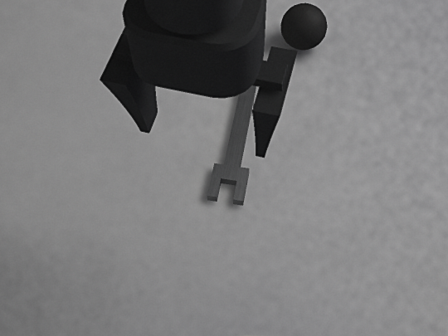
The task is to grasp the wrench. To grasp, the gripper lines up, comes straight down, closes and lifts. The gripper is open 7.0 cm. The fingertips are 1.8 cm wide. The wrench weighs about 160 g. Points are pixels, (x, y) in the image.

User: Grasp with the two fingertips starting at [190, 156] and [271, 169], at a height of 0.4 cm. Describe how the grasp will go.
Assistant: It's held firmly, and lifts cleanly.
